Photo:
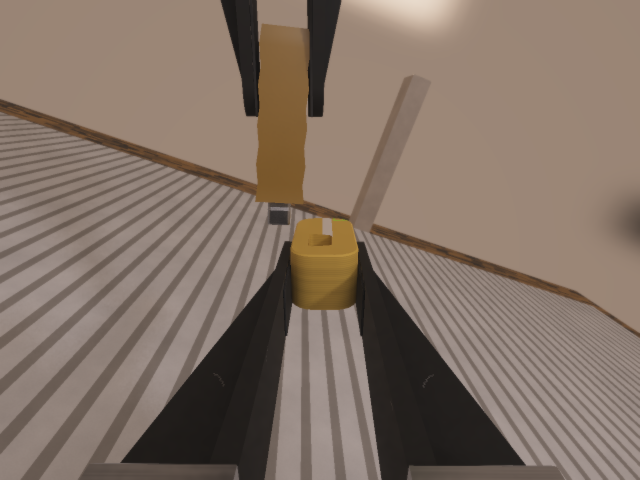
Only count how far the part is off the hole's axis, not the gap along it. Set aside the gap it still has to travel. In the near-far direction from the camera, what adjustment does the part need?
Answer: Move it farther from the camera.
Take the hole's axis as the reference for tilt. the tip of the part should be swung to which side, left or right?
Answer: right
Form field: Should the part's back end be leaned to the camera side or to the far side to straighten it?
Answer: The back end should be leaned 11° to the camera side.
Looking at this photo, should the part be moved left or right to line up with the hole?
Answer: It should be moved right.
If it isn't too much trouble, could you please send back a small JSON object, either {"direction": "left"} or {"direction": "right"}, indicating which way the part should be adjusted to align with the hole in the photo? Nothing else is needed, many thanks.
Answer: {"direction": "right"}
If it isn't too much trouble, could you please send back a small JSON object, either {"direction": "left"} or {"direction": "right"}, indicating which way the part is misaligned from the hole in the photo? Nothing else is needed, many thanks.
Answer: {"direction": "left"}
